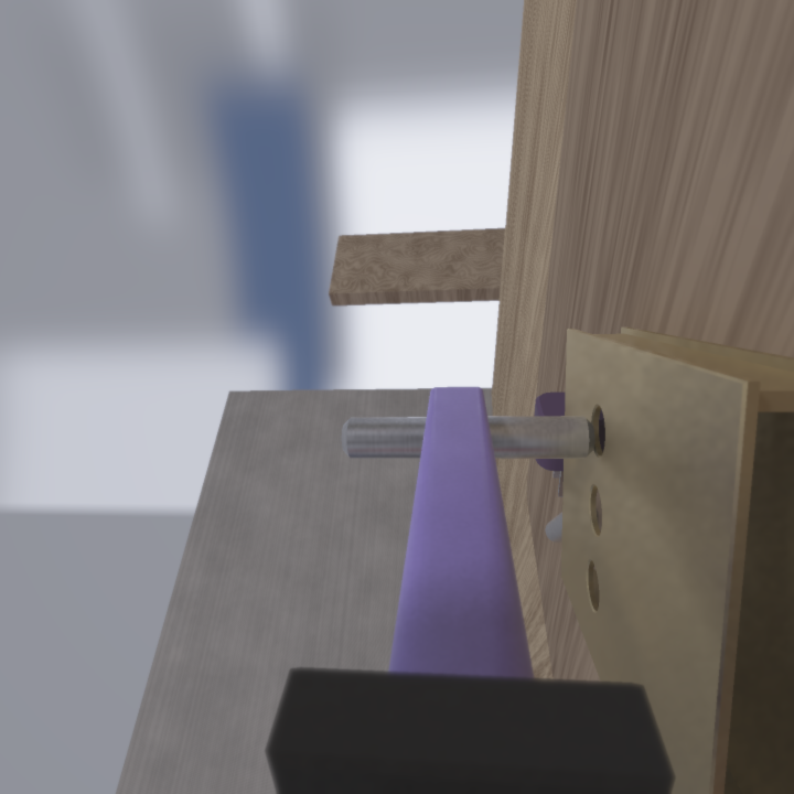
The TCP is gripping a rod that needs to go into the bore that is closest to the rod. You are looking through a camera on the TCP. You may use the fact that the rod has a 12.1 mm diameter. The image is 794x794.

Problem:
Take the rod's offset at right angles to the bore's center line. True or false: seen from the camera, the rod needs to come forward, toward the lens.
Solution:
True

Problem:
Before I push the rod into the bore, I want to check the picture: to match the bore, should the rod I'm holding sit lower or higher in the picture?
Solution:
higher
